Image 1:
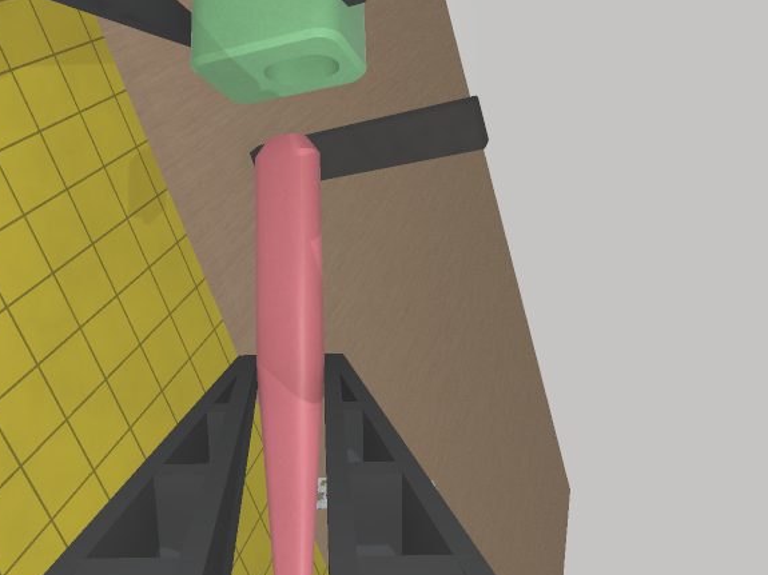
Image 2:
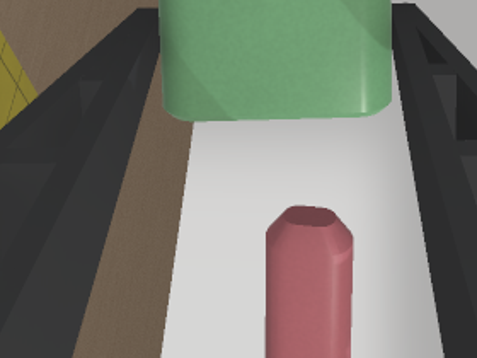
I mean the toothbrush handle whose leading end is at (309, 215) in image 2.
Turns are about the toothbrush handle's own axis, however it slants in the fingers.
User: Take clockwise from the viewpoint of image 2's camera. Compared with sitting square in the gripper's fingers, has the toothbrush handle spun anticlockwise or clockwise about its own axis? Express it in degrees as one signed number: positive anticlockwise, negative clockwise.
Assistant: -31
